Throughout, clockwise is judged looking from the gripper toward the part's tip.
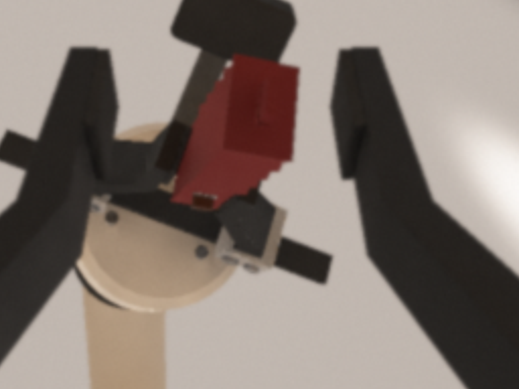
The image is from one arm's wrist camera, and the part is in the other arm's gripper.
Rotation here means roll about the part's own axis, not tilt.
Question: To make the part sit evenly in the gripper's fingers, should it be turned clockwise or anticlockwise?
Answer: Anticlockwise
